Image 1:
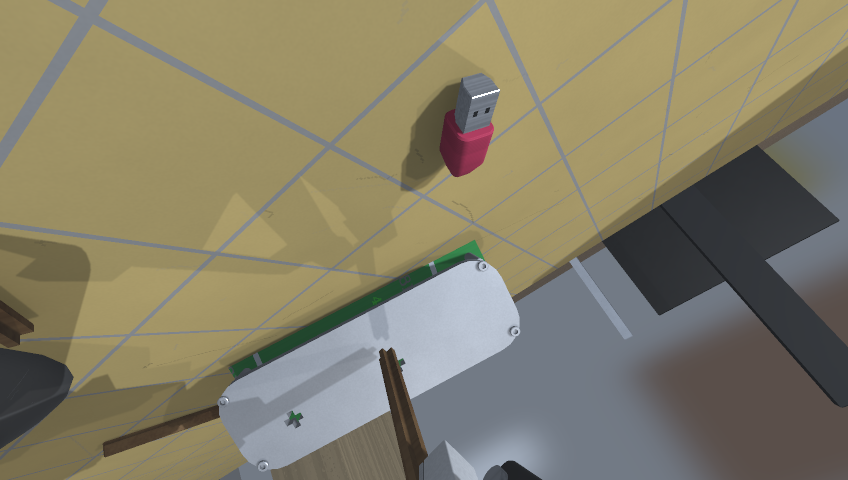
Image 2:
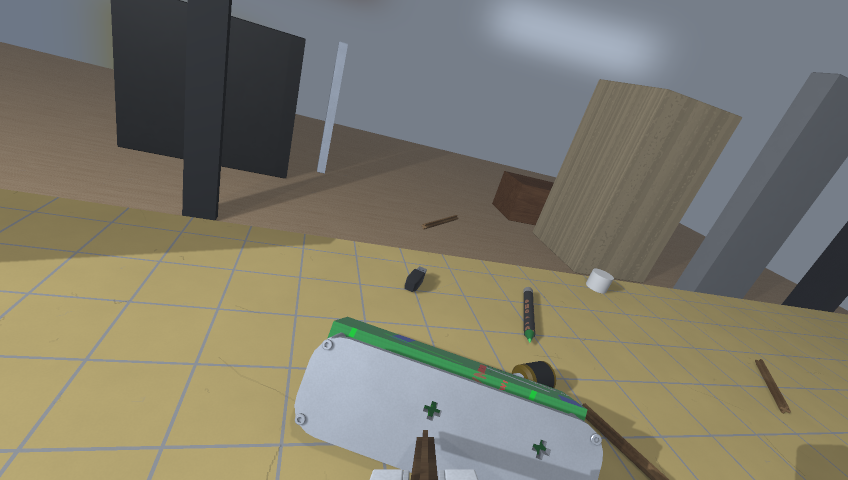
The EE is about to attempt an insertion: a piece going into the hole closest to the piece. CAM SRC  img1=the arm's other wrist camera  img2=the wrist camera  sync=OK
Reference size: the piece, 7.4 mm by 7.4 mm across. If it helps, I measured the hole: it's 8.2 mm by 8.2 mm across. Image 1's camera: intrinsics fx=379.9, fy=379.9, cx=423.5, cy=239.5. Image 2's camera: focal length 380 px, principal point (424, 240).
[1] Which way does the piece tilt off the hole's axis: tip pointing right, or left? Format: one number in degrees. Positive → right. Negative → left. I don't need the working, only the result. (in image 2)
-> 0
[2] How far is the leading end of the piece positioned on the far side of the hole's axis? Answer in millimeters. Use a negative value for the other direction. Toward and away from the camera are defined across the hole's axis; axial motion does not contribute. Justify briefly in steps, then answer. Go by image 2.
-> Image 2: tip at (425, 439), hole at (432, 410)
Image 1: tip at (386, 354), hole at (396, 365)
Let g be the gap along the axis, d the offset away from image 2's camera, and s the offset to the right in image 2
s ≈ -3.4 mm
In image 2 it looks 10.9 mm out along the axis: 0.28 g + 0.96 d + 0.03 s = 10.9
In image 1 it looks -4.8 mm out along the axis: 0.4 g - 0.66 d + 0.63 s = -4.8
Solving: g = 8.3 mm, d = 9.0 mm
=> +9.0
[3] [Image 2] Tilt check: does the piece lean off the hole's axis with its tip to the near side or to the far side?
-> Far side
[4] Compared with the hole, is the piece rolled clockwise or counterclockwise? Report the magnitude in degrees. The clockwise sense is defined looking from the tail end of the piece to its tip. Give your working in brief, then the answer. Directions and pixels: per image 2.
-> Across its tip, its midline runs from (418, 439) to (432, 439)
Matched to the hole, that would run from (418, 436) to (432, 442)
So it's rolled about 19° counterclockwise
=> 19 deg counterclockwise
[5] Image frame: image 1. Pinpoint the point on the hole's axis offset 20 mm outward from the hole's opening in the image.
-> (397, 385)
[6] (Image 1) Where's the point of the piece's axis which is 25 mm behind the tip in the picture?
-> (395, 388)
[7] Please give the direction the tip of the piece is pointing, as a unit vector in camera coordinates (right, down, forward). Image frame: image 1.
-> [-0.23, -0.21, 0.95]
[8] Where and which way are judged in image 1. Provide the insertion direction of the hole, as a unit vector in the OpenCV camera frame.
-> [-0.10, -0.09, 0.99]
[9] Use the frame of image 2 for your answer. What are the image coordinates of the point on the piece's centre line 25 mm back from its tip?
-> (425, 452)
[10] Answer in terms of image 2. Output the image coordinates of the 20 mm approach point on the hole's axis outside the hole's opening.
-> (433, 426)
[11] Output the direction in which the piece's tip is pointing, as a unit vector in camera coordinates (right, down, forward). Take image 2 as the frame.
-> [0.01, 0.31, 0.95]
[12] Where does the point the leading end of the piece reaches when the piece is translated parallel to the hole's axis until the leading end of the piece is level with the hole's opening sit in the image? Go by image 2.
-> (425, 432)
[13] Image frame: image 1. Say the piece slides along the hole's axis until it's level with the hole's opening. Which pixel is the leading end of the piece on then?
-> (386, 346)
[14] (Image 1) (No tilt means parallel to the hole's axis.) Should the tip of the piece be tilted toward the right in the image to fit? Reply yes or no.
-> yes
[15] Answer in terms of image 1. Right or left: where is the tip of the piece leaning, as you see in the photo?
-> left
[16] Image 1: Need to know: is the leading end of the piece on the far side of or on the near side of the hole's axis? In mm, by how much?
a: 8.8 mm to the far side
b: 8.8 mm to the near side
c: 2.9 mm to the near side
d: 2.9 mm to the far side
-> b
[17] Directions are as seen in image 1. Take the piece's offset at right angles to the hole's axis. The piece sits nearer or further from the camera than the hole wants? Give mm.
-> Nearer, 8.8 mm.
